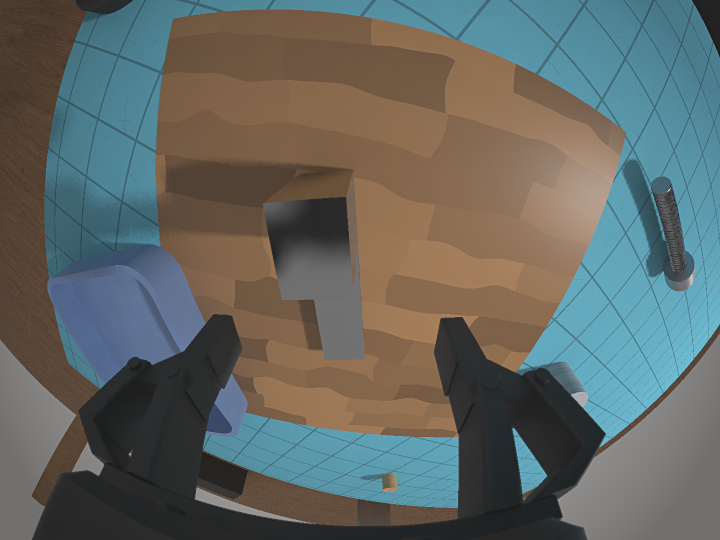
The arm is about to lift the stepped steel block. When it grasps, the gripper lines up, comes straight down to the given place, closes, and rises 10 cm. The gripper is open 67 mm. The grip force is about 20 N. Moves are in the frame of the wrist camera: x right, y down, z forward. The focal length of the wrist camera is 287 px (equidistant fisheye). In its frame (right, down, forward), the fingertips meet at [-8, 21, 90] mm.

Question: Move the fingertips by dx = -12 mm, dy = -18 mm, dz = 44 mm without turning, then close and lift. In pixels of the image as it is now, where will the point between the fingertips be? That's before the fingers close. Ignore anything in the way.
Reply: [316, 276]

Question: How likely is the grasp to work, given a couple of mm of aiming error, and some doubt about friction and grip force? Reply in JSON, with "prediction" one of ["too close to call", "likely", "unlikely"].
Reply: {"prediction": "likely"}

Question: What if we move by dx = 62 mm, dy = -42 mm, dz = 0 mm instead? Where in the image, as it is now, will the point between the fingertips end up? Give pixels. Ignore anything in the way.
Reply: [510, 210]

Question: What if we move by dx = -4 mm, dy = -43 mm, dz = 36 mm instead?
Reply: [332, 221]
